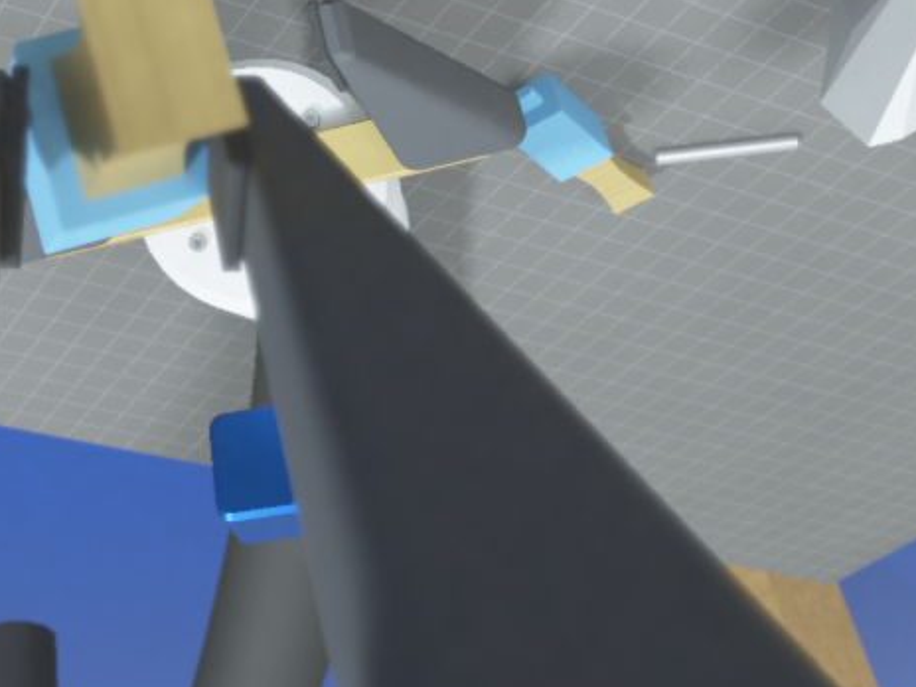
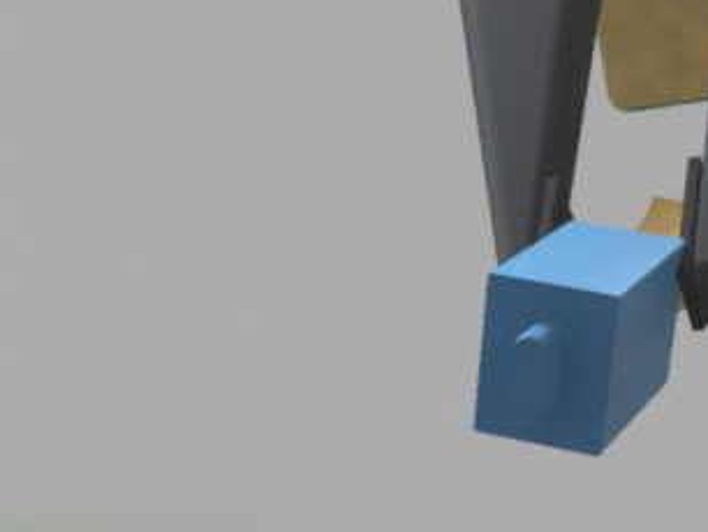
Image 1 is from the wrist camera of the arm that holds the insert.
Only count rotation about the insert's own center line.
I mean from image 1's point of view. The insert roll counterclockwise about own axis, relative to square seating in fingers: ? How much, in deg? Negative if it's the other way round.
16.3

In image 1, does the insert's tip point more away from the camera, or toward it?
away

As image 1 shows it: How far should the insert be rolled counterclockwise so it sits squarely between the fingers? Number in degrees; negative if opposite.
-16.3

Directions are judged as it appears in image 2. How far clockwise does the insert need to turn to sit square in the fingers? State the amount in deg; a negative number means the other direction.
-16.3
